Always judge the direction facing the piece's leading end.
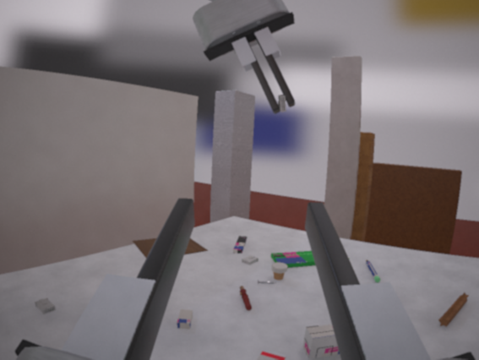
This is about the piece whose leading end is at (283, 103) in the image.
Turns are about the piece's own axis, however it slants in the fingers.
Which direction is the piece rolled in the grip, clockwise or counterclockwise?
clockwise
